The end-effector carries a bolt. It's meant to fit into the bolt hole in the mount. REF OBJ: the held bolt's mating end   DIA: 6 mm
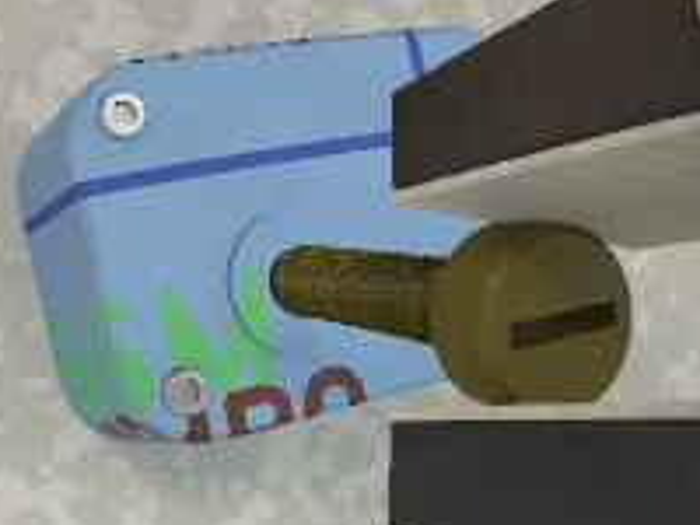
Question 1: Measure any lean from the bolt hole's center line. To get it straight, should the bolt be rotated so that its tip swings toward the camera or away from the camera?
Toward the camera
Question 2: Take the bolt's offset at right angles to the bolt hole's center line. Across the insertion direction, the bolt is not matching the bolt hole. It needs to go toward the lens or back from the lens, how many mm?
Back from the lens, 7.4 mm.
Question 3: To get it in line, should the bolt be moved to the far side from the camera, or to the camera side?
To the far side from the camera, 7.4 mm.
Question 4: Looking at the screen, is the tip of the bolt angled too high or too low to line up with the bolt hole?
Too high
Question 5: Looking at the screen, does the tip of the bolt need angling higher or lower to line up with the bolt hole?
Lower
